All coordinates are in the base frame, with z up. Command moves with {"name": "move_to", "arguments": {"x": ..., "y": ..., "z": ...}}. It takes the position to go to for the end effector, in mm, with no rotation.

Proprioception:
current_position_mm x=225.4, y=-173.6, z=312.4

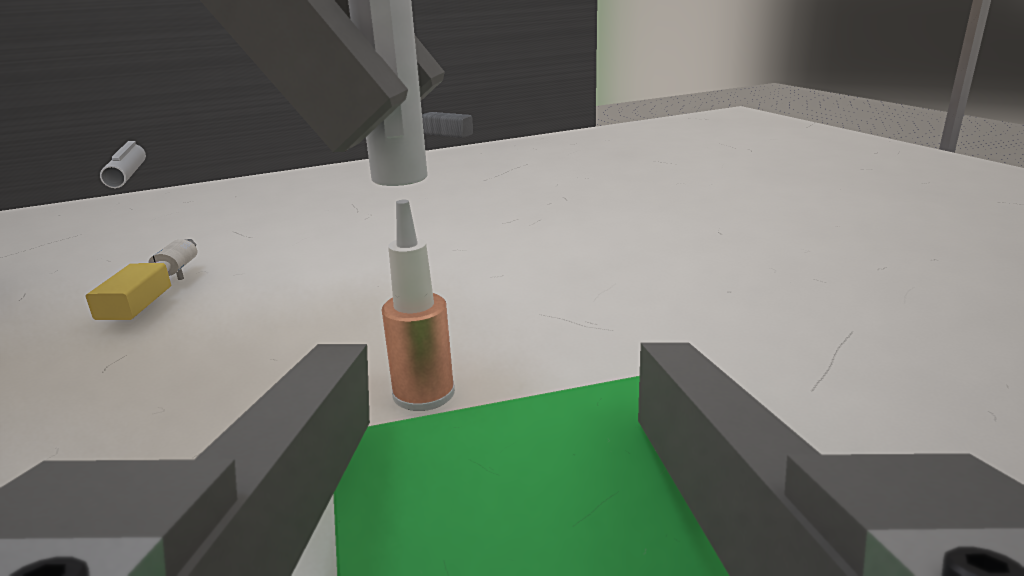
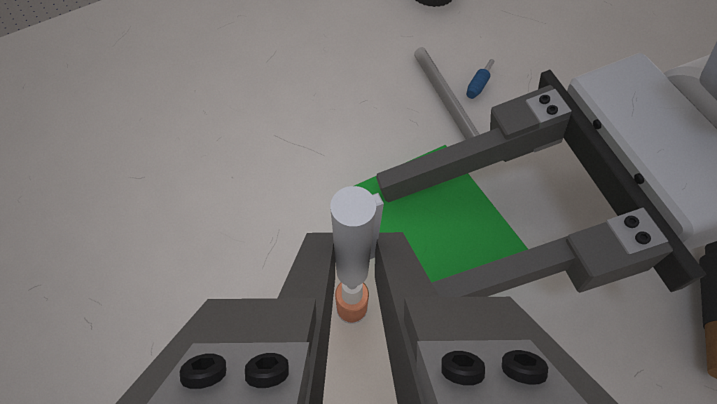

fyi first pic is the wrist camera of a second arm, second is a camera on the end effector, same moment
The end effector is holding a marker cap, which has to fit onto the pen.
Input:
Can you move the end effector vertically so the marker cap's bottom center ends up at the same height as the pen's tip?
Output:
{"name": "move_to", "arguments": {"x": 225.4, "y": -173.6, "z": 306.6}}
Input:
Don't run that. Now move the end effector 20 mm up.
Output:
{"name": "move_to", "arguments": {"x": 225.4, "y": -173.6, "z": 332.4}}
